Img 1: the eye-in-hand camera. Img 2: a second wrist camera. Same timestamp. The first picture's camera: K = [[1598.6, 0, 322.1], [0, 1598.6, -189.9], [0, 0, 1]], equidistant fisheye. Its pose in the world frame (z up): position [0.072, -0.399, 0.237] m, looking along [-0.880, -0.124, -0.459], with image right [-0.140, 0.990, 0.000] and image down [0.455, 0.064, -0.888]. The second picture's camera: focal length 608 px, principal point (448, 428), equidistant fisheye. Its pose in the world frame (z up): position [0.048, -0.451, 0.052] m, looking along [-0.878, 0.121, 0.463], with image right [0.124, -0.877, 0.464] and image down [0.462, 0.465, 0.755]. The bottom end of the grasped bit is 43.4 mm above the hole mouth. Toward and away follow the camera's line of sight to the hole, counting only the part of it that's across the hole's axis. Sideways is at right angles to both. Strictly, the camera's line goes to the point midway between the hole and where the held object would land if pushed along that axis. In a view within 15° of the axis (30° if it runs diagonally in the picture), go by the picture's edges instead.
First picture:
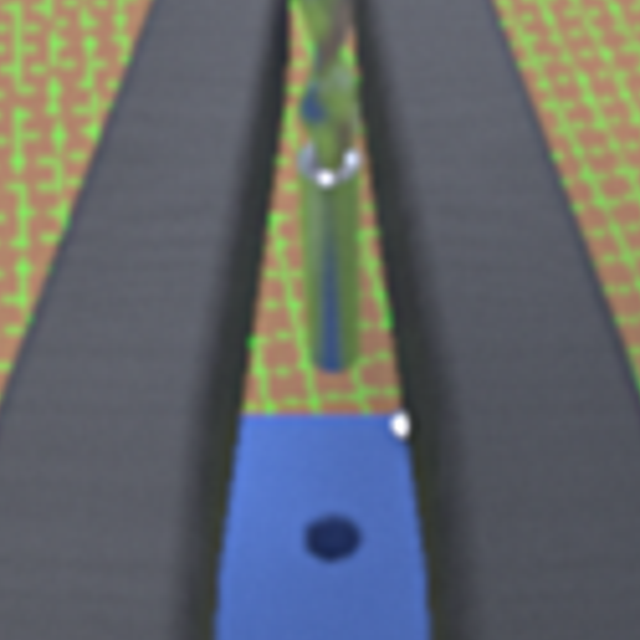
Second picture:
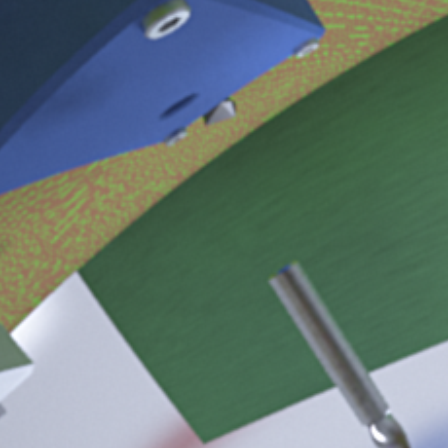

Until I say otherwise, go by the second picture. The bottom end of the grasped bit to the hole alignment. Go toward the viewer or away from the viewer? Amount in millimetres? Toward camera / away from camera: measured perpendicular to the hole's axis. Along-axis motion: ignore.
Toward, 1 mm

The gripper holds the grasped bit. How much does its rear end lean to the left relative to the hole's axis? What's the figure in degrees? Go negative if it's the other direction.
1

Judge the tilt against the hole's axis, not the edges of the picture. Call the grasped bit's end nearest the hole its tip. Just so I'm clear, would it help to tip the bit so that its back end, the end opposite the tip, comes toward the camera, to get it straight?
No

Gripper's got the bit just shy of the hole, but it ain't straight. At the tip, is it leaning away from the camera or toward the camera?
Away
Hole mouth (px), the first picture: (332, 537)
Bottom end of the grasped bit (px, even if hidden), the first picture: (333, 355)
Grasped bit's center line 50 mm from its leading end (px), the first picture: (327, 105)
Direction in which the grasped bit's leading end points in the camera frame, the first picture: [0.02, 0.84, 0.55]
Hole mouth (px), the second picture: (178, 106)
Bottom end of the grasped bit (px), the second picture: (282, 268)
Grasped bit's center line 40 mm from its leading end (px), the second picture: (374, 413)
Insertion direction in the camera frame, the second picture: [-0.46, -0.76, -0.46]
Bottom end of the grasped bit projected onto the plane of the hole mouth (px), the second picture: (179, 106)
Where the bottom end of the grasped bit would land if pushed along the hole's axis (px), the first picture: (332, 534)

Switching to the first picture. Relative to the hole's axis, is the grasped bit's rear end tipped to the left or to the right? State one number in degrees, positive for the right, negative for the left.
-1

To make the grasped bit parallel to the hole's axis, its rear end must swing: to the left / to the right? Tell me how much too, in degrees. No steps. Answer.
Right, 1°

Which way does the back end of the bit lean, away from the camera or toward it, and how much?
Toward the camera, 6 degrees.
